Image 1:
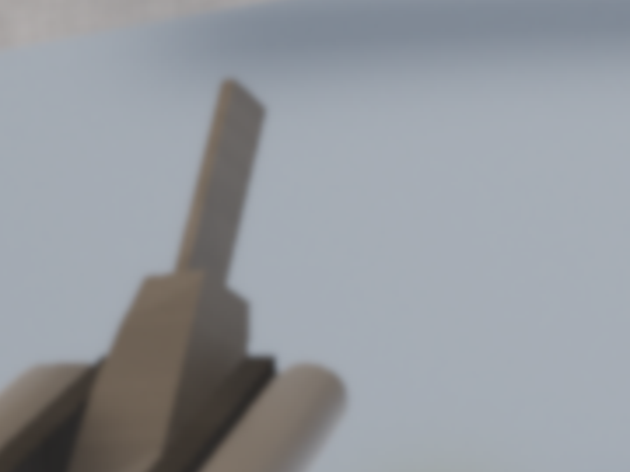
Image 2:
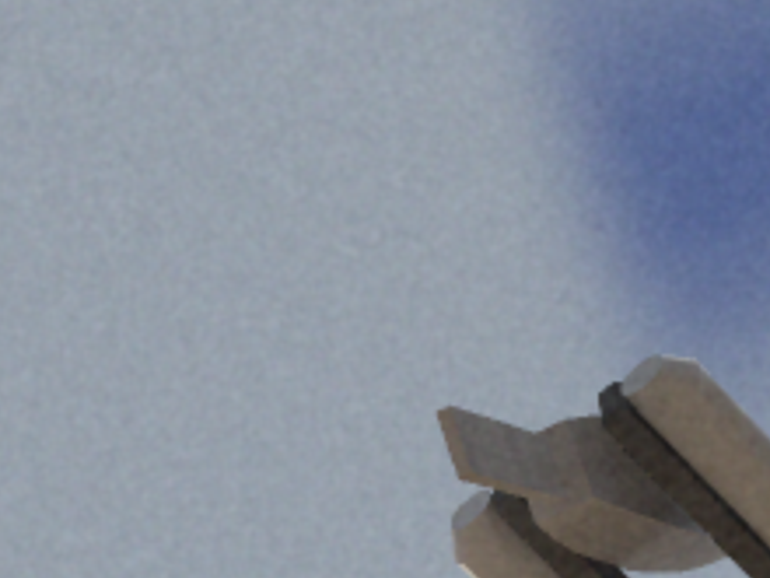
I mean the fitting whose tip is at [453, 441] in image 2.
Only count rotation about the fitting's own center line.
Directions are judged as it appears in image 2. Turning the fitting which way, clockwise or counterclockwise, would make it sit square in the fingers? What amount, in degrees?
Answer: 14 degrees counterclockwise
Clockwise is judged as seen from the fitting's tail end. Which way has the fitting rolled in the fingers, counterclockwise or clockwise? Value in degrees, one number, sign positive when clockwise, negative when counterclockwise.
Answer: -14
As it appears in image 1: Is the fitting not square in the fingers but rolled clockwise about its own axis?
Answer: no
